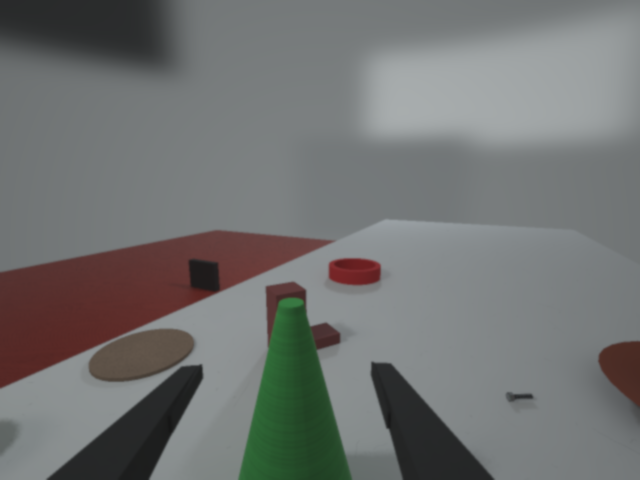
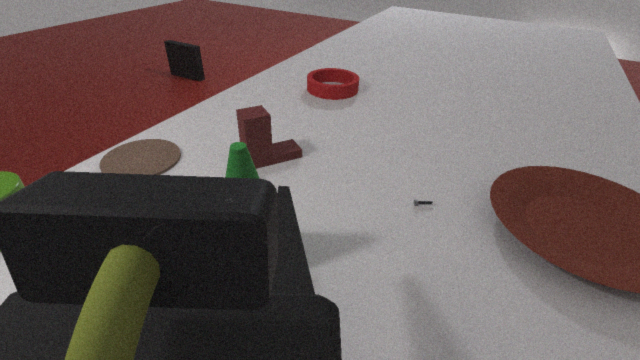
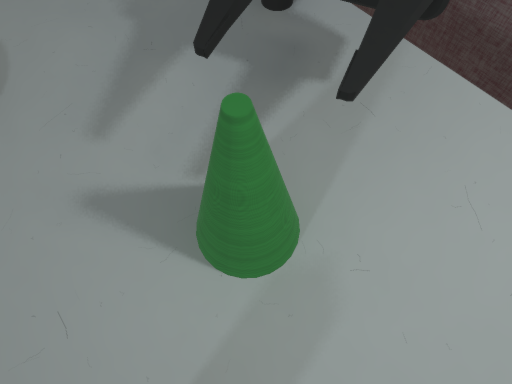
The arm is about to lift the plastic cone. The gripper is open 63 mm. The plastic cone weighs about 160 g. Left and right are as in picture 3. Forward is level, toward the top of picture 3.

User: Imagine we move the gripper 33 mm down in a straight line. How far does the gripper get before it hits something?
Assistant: All the way
